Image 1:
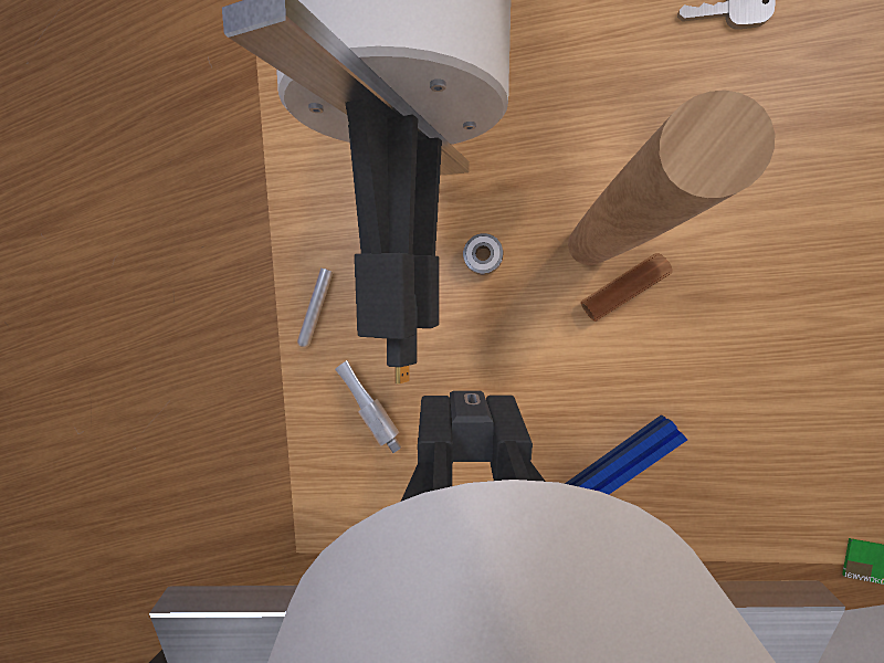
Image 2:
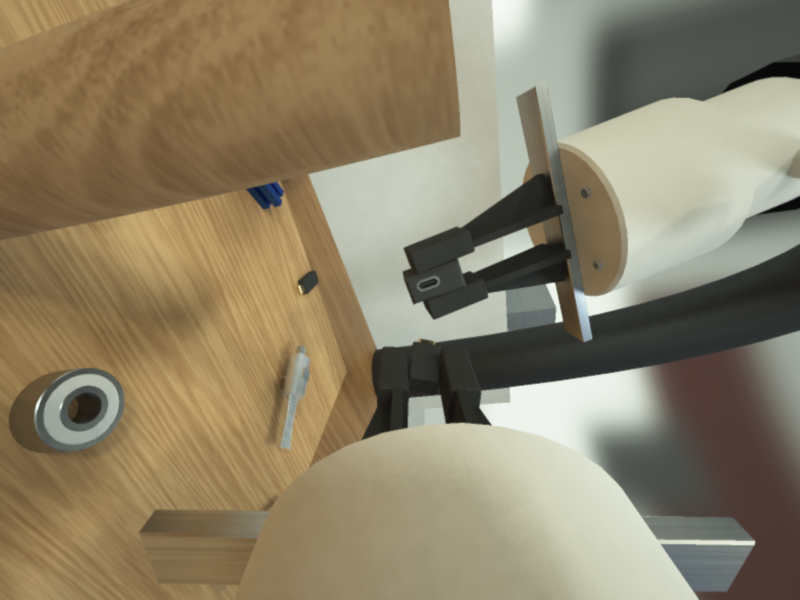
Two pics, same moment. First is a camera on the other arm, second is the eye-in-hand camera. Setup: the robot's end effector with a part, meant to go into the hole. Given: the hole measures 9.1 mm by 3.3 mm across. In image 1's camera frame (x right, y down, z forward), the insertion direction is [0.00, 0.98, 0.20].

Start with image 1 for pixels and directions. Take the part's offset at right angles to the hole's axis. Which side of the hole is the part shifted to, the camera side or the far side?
The far side, 11 mm.
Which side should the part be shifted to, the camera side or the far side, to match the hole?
The camera side, 11 mm.
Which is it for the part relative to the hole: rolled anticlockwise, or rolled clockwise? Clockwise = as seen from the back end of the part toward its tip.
Clockwise
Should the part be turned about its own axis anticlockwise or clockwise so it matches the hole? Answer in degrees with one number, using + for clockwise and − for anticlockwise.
-29
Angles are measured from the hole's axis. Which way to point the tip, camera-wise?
Away from the camera.
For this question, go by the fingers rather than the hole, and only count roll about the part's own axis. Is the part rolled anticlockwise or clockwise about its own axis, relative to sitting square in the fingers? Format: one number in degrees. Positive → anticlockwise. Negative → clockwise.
-8
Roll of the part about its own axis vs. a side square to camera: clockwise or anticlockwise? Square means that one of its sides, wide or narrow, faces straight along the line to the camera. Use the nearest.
Clockwise
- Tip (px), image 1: (402, 382)
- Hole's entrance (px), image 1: (472, 398)
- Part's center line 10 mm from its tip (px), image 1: (402, 357)
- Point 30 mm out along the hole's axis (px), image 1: (473, 320)
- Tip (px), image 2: (426, 341)
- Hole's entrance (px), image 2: (428, 283)
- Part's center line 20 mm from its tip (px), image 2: (424, 364)
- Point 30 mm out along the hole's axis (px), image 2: (437, 306)
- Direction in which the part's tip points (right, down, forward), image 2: [0.11, -0.39, 0.91]
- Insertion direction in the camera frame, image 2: [-0.03, -0.35, 0.94]
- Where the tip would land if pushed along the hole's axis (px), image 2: (425, 338)
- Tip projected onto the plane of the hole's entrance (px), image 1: (402, 389)
